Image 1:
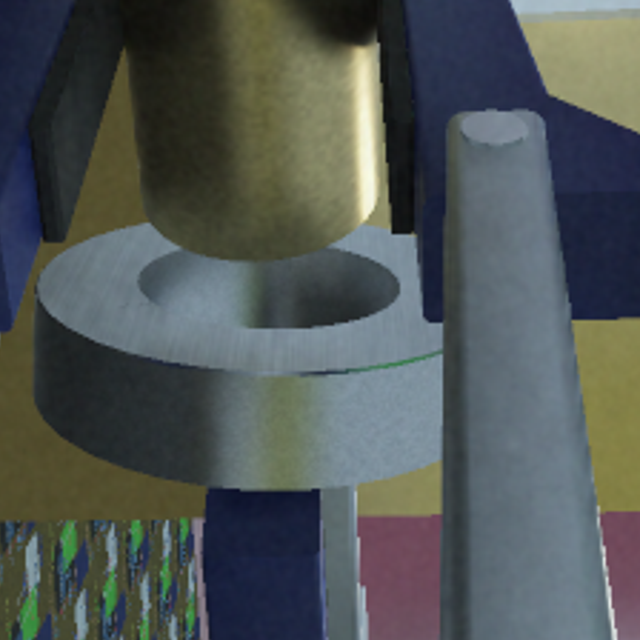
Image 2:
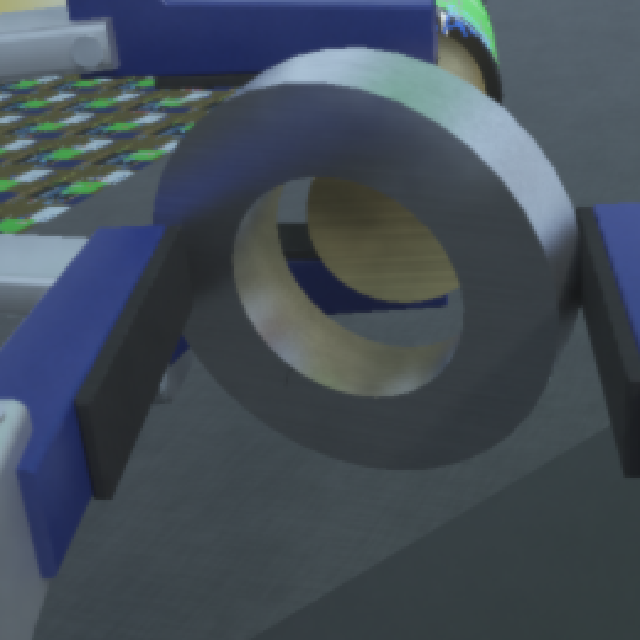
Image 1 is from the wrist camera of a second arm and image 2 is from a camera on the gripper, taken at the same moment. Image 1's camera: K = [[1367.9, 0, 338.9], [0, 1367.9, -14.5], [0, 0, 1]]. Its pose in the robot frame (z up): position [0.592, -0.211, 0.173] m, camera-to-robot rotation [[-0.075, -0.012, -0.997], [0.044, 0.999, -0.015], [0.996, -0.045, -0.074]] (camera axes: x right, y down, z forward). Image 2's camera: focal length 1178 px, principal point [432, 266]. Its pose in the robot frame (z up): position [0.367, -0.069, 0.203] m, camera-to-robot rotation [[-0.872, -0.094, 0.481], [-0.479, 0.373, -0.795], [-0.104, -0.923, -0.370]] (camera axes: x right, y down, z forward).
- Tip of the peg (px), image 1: [260, 186]
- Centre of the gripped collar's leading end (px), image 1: [269, 280]
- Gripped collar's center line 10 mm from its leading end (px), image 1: [266, 367]
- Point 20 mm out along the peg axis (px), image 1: [269, 329]
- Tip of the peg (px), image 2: [403, 215]
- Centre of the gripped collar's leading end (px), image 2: [382, 246]
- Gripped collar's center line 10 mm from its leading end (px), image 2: [349, 286]
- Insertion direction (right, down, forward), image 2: [0.00, -0.42, 0.91]
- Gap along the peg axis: 11 mm
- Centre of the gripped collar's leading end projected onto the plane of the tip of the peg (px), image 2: [386, 212]
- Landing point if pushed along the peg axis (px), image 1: [265, 198]
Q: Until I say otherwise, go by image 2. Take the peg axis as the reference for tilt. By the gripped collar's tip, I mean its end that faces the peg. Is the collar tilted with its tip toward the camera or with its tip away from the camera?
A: It's tilted 7.2° with its tip toward the camera.
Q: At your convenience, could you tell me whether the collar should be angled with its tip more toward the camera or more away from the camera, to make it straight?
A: Away
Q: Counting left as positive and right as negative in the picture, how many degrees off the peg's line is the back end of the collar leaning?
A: 19.7°
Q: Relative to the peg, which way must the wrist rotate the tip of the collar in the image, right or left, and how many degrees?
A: Left, 19.7 degrees
